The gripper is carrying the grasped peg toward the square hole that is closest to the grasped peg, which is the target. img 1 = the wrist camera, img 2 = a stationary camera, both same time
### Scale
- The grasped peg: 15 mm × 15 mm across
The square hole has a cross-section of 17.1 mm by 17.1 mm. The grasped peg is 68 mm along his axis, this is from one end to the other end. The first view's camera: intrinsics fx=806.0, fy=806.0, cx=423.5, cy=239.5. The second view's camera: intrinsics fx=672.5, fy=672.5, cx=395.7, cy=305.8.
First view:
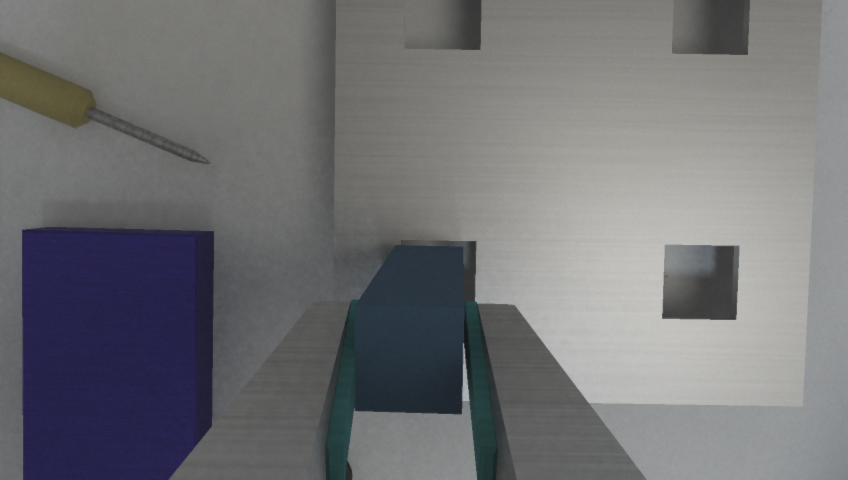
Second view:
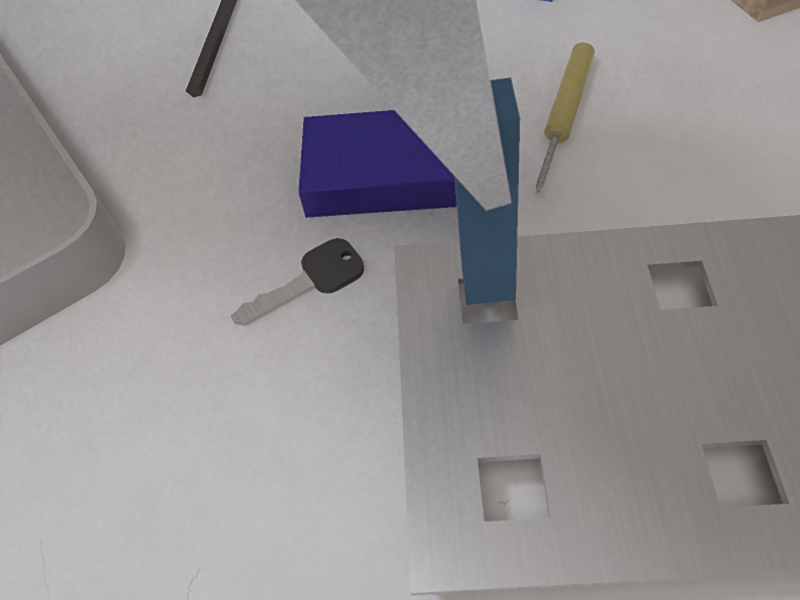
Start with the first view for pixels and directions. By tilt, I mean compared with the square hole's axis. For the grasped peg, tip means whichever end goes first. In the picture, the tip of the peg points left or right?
right
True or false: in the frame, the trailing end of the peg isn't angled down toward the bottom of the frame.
False
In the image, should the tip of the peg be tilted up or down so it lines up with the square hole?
down
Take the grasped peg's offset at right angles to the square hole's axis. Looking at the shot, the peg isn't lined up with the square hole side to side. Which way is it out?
Left
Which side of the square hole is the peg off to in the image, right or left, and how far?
Left, 2 mm
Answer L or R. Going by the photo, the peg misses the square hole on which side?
L
